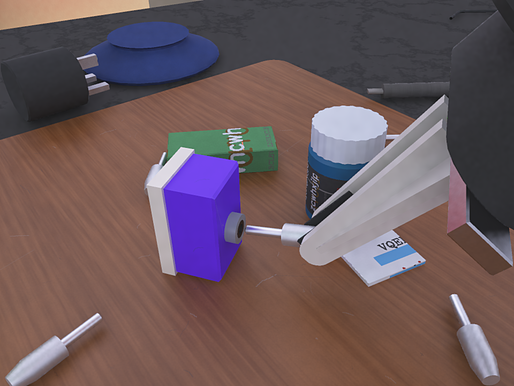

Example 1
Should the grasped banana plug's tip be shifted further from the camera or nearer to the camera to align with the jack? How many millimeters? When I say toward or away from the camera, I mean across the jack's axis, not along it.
1.6 mm nearer
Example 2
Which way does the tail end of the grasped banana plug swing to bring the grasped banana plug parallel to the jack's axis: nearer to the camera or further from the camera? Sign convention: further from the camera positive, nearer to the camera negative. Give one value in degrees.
7.9
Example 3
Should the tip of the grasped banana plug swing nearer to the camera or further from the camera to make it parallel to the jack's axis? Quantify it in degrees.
7.9 degrees nearer
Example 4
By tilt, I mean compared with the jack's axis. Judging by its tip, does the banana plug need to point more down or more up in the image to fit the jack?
up
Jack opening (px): (240, 229)
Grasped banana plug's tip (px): (246, 229)
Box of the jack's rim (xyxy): [238, 223, 242, 234]
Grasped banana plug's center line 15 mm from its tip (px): (278, 233)
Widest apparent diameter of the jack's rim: 10 px
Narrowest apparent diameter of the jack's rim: 3 px
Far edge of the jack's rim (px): (242, 229)
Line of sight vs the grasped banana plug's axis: 66.0 degrees
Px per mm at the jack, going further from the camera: 0.7
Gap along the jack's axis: 2.1 mm
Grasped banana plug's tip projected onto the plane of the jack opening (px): (241, 228)
